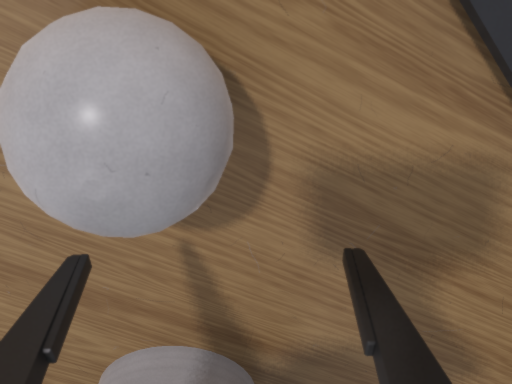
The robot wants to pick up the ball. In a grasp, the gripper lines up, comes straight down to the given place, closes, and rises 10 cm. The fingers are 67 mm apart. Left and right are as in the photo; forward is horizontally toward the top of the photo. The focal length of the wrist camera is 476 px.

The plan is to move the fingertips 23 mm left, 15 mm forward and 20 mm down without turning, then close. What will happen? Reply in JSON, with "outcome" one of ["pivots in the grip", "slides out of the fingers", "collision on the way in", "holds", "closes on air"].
{"outcome": "holds"}
